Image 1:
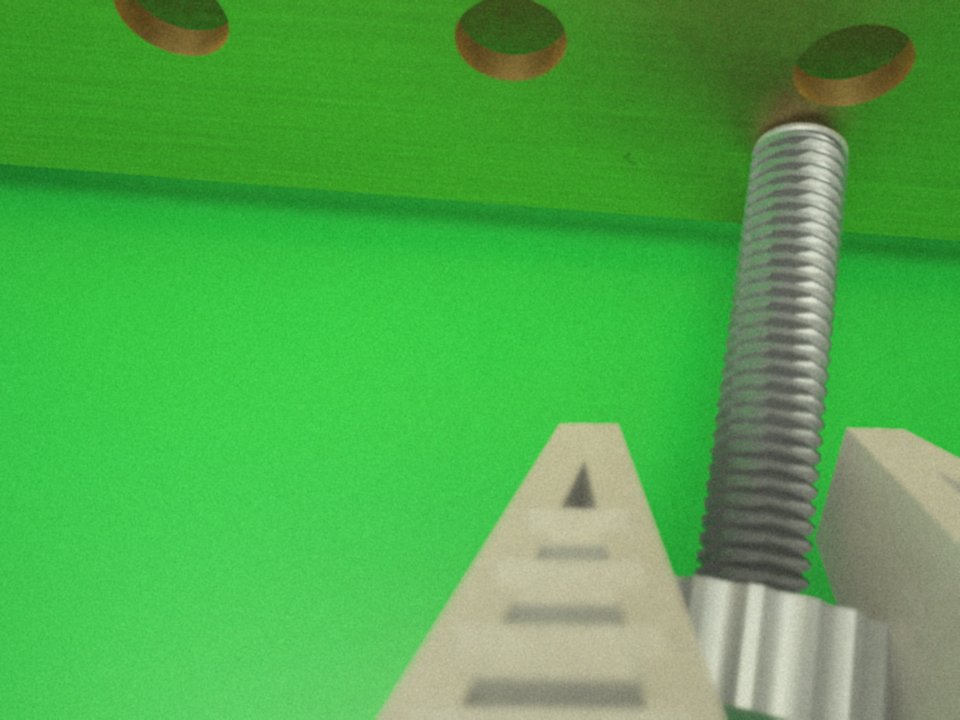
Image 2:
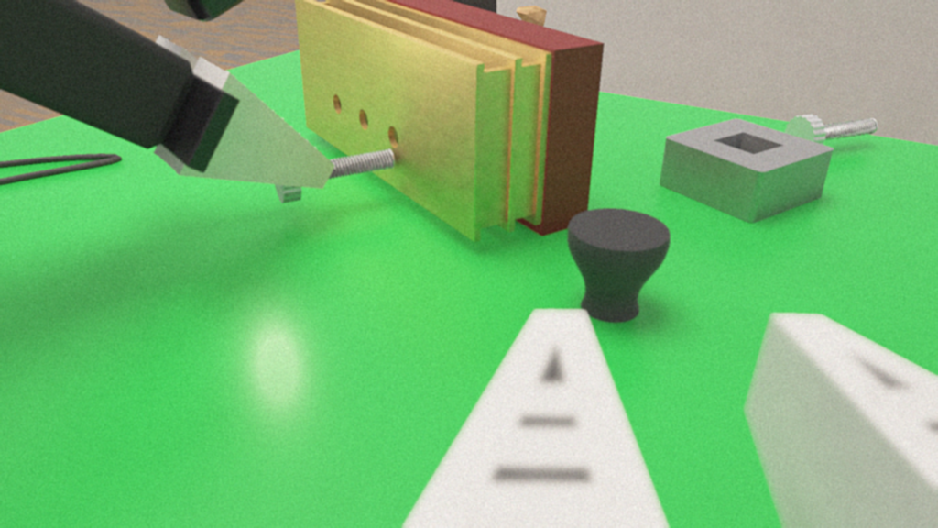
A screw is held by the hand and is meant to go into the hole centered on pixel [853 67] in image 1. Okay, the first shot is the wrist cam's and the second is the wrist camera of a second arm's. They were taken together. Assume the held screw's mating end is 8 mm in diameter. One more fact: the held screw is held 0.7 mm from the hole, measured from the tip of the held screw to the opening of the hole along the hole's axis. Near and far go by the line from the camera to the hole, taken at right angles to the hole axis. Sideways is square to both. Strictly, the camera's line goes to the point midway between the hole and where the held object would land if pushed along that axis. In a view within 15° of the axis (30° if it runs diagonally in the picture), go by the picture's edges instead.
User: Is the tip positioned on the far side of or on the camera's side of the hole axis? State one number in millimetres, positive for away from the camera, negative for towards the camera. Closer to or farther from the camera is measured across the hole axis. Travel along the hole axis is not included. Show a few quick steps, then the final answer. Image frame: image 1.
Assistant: Image 1: tip at (800, 150), hole at (853, 67)
Image 2: tip at (391, 158), hole at (393, 136)
Let g be the gap along the axis, d the offset away from image 1's camera, and s the offset to the right in image 1
s ≈ -4.5 mm
In image 1 it looks 5.8 mm out along the axis: 0.75 g + 0.66 d + 0.03 s = 5.8
In image 2 it looks 8.4 mm across the axis (down is positive): 1.0 d - 0.04 s = 8.4
Solving: g = 0.7 mm, d = 8.2 mm
So: 8.2

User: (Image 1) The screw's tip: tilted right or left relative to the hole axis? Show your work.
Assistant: Tip at (800, 150)
30 mm back along its center line: (761, 483)
If it were straight, that would be at (825, 489)
The difference has a component of 62.9 px left
At about 14.53 px/mm, that's 62.9 / 14.53 = 4.3 mm
Its rear end leans asin(4.3 / 30) = 8° that way, so its tip points right
So: right
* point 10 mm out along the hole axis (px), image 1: (864, 175)
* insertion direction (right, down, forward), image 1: [0.08, -0.91, 0.40]
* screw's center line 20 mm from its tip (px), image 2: (343, 167)
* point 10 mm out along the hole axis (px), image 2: (370, 141)
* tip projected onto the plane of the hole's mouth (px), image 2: (392, 158)
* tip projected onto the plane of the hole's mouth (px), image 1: (800, 144)
